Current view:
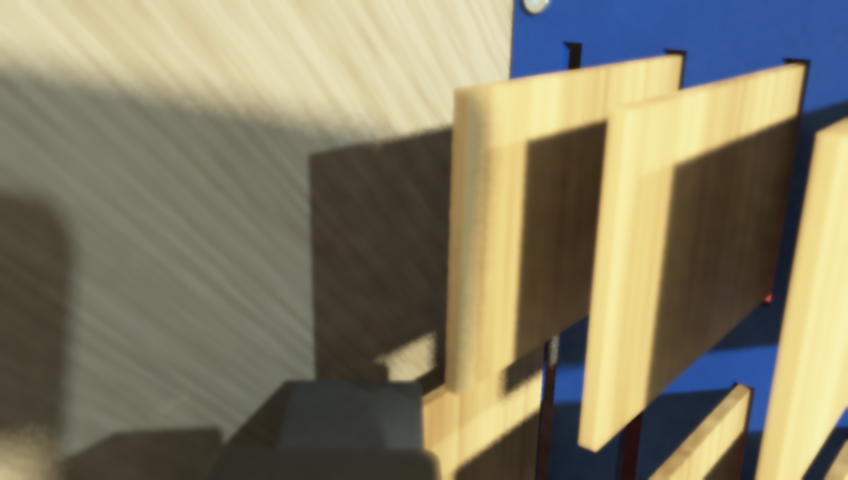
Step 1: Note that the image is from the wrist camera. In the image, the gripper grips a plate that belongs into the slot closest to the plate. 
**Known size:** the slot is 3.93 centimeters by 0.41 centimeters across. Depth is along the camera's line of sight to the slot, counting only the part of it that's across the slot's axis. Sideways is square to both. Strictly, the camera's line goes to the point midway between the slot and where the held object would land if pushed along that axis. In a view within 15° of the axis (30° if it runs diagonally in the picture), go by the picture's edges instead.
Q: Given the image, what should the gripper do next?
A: Move the plate 1 mm toward the viewer. Then guide it straight in.
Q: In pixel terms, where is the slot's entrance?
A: (543, 411)
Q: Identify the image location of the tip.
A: (535, 414)
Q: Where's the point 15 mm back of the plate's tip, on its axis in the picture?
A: (493, 445)
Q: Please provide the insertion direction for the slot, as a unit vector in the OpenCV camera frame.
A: [0.63, -0.24, 0.74]
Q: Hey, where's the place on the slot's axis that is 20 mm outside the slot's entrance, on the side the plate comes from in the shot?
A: (488, 453)
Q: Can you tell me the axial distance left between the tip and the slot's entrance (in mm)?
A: 2
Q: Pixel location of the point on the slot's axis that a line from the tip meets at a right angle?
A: (539, 414)
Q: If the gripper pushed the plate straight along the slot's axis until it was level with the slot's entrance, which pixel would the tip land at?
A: (539, 411)
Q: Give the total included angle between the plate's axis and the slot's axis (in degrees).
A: 0
